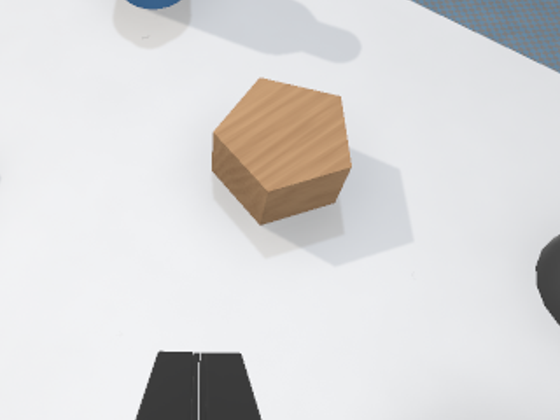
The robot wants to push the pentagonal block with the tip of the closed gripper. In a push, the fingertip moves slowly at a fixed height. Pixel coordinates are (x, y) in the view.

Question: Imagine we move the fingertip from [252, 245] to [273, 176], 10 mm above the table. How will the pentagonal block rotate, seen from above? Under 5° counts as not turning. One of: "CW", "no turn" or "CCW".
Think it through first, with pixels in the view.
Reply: In the view, it goes mostly up.
The center of mass is at [281, 151]. Projected to the push's height, it's at [279, 160].
The push's line passes through the center of mass.
Pushing up, through the center of mass, slides it with almost no turn.
Answer: no turn
